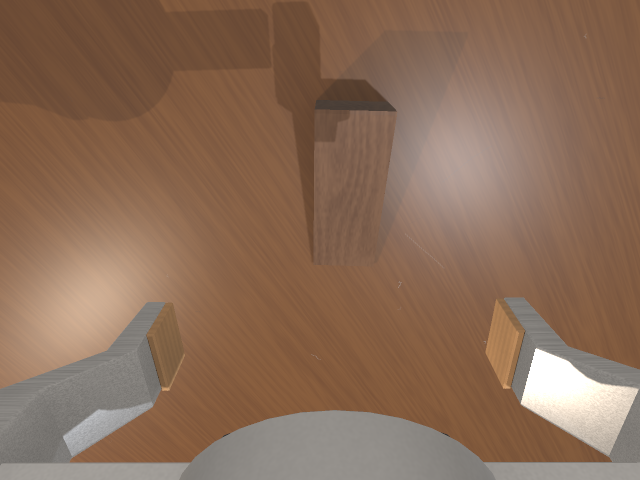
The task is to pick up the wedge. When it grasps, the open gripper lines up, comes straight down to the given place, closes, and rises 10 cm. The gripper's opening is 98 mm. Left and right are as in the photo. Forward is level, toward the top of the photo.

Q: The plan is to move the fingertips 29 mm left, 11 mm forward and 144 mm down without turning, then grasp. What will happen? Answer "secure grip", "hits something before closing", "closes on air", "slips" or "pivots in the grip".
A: hits something before closing

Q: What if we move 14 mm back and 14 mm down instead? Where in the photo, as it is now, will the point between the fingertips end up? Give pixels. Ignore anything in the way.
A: (332, 335)

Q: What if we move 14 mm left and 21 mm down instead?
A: (292, 290)

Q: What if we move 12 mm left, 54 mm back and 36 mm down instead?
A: (304, 370)

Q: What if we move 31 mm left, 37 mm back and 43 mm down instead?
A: (261, 331)

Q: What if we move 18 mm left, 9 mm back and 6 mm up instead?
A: (276, 361)

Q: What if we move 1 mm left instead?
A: (328, 327)

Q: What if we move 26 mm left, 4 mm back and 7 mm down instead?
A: (255, 322)

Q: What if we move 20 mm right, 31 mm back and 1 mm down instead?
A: (387, 398)
